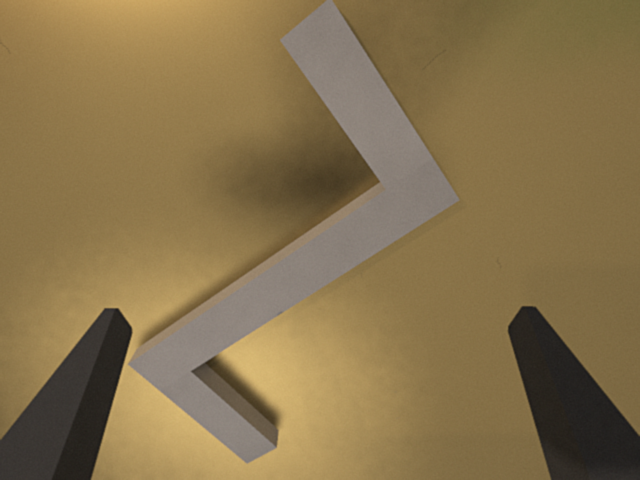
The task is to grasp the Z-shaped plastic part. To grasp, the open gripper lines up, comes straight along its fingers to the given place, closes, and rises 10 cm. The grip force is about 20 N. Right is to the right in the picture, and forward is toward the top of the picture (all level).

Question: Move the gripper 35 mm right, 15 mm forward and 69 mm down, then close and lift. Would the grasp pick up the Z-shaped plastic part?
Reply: Yes.

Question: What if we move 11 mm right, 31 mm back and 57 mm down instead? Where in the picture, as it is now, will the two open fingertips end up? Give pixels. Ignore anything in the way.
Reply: (222, 299) and (470, 298)

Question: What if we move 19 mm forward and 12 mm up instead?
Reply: (86, 279) and (553, 277)

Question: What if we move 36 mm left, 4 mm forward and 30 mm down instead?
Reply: (48, 252) and (367, 251)

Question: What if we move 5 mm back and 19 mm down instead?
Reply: (152, 295) and (484, 293)

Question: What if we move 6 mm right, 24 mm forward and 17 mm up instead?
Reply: (96, 268) and (599, 266)
